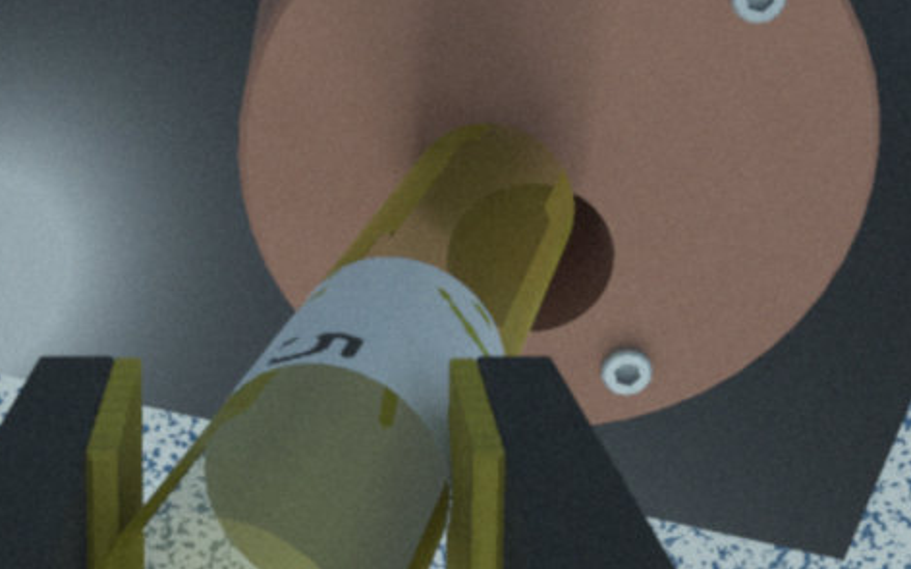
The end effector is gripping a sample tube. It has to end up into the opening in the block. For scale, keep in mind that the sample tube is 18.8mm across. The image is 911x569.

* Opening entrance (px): (530, 259)

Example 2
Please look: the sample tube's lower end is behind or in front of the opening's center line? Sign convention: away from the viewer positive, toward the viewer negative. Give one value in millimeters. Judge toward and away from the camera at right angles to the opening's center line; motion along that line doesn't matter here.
-9.5

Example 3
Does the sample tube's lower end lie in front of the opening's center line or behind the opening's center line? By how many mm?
In front, 9.5 mm
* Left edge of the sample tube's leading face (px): (420, 209)

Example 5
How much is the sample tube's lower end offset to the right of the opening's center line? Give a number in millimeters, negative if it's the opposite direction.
-3.1
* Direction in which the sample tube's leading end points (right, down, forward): [0.28, -0.21, 0.93]

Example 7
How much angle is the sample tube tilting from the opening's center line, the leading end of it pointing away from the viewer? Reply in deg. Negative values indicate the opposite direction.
10.5

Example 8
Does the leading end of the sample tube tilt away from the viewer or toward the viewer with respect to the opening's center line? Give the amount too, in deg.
Away, 10.5°
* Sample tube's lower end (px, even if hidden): (491, 200)

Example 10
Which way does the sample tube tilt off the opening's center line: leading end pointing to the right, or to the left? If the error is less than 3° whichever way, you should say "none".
Right

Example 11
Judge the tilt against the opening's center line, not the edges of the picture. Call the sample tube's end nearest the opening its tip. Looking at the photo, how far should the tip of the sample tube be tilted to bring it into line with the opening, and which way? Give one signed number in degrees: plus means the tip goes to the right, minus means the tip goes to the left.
-12.6°
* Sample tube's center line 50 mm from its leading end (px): (389, 373)
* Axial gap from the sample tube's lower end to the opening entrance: 2.5 mm
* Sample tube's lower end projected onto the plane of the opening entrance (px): (490, 191)
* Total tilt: 16.3°
